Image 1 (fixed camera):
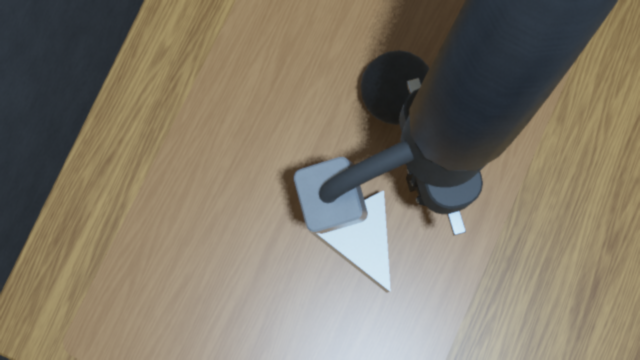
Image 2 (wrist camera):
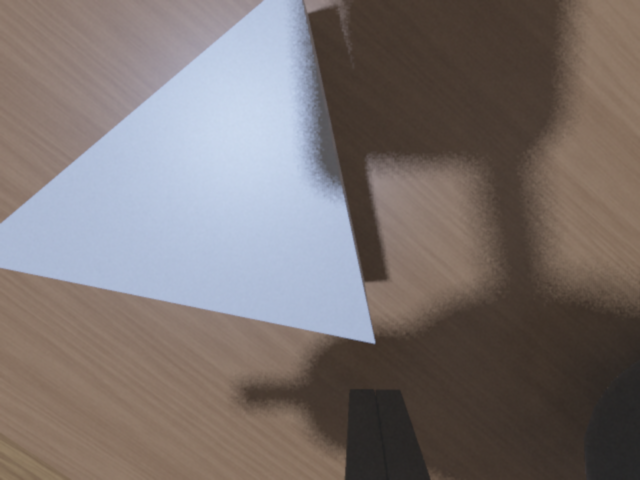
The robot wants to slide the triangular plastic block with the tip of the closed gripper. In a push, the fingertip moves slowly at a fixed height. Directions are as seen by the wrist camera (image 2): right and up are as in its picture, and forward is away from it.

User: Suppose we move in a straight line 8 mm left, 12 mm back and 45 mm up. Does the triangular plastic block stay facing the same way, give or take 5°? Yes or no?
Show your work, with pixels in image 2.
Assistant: The push goes from [374, 418] to [346, 246].
In image 2, it goes mostly up.
The center of mass is at [226, 189]. Projected to the push's height, it's at [230, 186].
The push's line passes right of the center of mass.
Pushing up, right of the center of mass, turns it counterclockwise.
Answer: No
